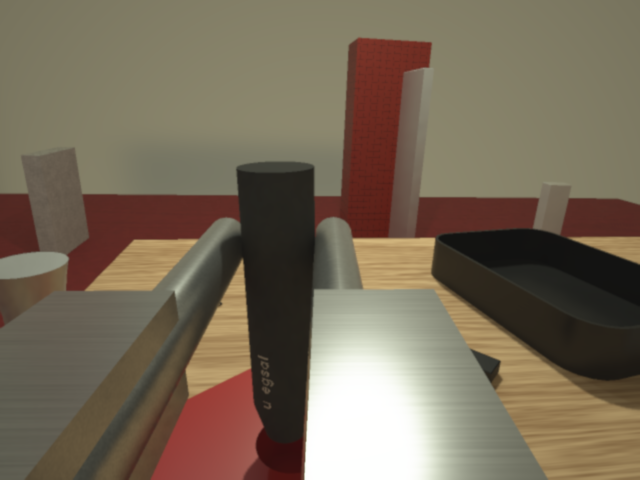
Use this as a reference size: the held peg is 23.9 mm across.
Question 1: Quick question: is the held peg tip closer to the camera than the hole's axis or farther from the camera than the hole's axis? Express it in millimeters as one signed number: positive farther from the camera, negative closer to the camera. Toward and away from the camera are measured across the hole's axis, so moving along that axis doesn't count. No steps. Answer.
-0.7
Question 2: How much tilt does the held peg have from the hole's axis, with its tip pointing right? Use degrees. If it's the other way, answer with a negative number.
2
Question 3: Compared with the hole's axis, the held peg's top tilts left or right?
left
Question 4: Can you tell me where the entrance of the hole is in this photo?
(292, 442)
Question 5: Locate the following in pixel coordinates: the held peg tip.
(286, 426)
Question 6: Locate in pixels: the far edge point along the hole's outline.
(292, 415)
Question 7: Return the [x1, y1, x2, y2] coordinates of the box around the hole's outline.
[255, 415, 328, 473]
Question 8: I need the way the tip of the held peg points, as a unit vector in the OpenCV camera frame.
[0.00, 0.95, 0.32]
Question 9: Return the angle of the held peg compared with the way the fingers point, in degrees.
90°
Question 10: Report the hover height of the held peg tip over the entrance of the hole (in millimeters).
8.3 mm
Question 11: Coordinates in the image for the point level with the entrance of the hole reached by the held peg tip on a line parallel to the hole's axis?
(286, 443)
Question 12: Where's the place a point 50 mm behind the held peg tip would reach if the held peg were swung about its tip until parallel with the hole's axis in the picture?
(287, 312)
